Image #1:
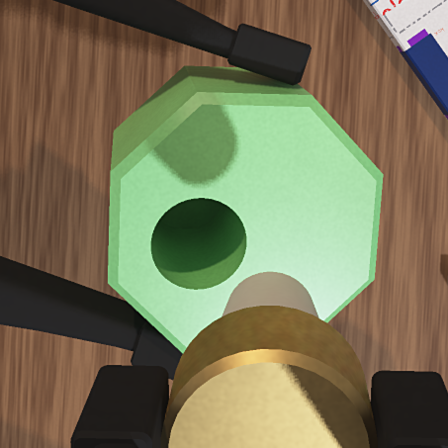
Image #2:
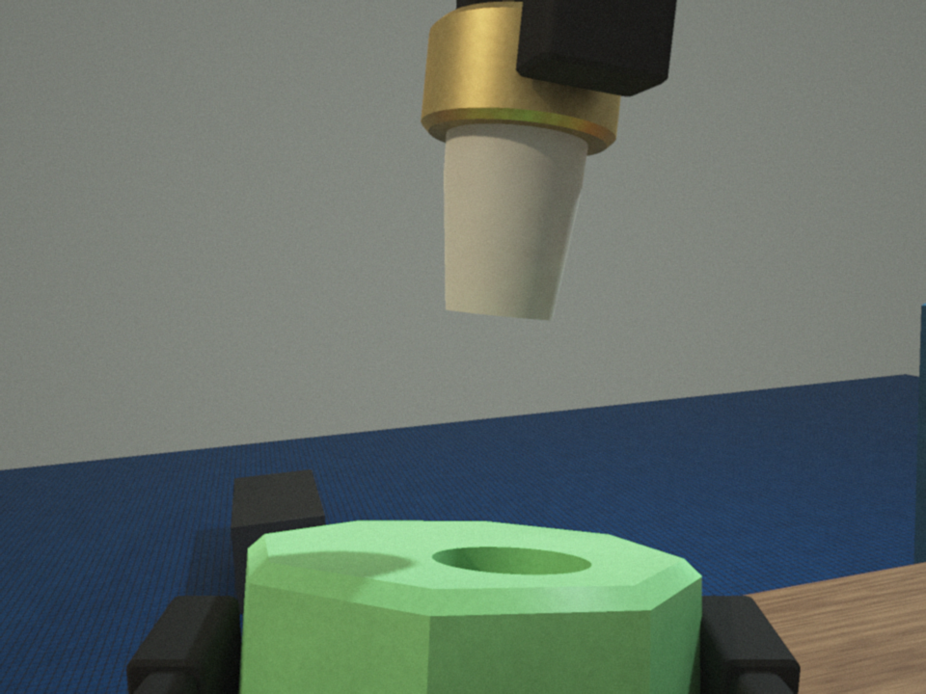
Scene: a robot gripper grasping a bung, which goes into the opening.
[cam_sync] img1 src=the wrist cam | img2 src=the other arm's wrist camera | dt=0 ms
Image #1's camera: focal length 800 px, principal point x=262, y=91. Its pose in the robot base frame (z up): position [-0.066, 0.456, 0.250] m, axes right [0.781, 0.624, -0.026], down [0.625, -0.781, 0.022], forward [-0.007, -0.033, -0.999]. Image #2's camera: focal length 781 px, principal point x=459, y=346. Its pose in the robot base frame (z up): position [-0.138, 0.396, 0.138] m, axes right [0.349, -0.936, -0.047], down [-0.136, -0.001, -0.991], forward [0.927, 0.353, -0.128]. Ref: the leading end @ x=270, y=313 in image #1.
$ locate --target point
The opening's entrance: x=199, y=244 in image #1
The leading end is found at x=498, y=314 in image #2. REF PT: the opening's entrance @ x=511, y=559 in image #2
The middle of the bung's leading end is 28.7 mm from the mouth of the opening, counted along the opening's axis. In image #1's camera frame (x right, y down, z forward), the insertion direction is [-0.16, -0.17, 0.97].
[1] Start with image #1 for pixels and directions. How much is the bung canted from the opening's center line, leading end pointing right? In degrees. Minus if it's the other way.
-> 9.9
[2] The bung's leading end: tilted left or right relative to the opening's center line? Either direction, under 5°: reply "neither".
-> Right
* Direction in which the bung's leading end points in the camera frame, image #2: [-0.10, 0.99, 0.07]
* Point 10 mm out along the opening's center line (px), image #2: x=514, y=469
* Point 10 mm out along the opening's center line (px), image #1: x=204, y=264
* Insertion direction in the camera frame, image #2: [-0.04, 0.99, -0.10]
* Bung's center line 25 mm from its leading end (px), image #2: x=519, y=113
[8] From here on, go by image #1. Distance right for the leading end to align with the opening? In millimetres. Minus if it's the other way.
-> -7.8
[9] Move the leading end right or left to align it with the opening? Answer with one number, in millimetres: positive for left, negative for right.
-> 7.8
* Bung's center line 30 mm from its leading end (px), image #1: x=269, y=431
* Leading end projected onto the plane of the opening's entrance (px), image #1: x=243, y=245
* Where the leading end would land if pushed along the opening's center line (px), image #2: x=490, y=547
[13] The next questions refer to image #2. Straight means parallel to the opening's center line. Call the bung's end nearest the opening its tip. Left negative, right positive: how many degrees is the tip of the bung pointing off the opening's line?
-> -4.1°
